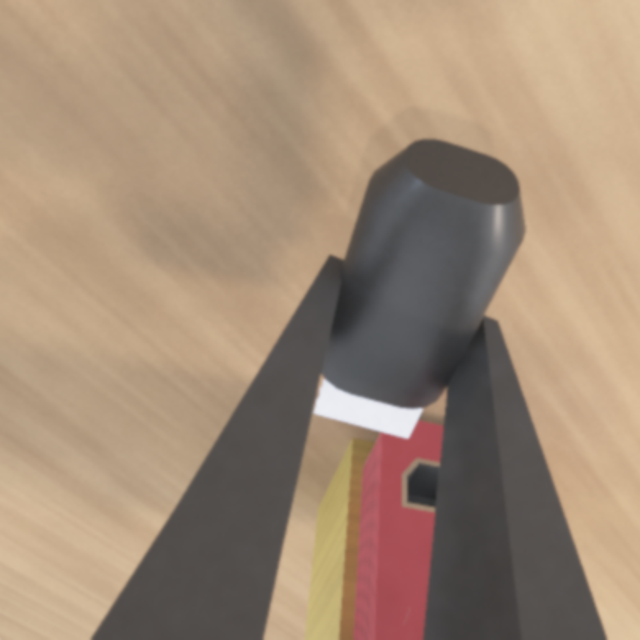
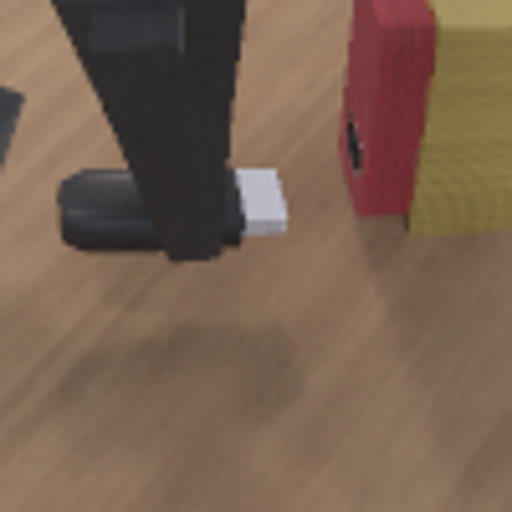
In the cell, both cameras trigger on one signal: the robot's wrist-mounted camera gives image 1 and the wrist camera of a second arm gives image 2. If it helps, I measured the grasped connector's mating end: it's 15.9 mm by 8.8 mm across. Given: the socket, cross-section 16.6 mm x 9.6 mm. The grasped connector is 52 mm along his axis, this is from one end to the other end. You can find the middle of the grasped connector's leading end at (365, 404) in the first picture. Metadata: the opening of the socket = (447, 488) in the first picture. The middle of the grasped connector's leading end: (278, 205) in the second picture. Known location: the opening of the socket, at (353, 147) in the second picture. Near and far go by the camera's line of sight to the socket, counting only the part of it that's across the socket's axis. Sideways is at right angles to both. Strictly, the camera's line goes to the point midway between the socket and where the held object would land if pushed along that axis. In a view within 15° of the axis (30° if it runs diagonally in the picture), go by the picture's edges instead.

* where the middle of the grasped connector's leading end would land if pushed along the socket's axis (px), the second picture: (373, 199)

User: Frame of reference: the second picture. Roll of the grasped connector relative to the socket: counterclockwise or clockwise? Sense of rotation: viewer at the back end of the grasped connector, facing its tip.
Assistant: clockwise
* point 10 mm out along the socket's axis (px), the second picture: (315, 149)

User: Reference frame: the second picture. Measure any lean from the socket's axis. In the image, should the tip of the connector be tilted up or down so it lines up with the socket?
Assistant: up

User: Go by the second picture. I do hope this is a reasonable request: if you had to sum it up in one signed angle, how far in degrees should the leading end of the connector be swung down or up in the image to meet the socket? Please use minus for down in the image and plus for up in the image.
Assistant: +2°
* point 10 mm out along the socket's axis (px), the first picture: (466, 458)

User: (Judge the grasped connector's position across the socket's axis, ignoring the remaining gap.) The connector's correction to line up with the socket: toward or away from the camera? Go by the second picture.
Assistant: Away

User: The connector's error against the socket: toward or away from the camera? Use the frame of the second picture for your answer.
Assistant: Toward
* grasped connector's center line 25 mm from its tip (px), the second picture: (176, 208)

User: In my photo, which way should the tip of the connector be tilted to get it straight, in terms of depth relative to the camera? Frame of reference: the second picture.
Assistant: Toward the camera

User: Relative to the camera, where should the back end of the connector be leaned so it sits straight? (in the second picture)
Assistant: Away from the camera
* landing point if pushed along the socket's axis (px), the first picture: (327, 483)
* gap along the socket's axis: 23 mm

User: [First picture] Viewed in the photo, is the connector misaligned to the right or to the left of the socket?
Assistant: Left

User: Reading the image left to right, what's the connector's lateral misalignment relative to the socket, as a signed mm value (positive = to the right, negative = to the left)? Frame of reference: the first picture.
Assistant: -20 mm
